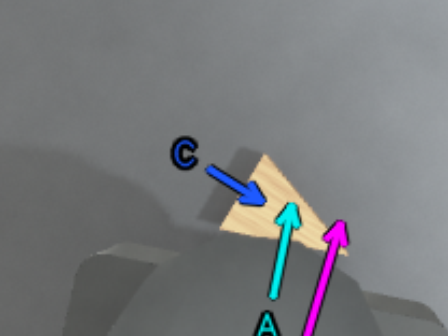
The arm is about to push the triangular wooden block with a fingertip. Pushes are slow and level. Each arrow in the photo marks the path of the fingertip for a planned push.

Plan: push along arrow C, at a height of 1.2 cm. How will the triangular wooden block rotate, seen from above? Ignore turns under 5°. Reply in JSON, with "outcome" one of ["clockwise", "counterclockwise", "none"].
{"outcome": "none"}

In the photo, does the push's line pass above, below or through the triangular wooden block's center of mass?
Through it

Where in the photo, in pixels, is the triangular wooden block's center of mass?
[278, 211]

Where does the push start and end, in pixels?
From [210, 169] to [261, 201]
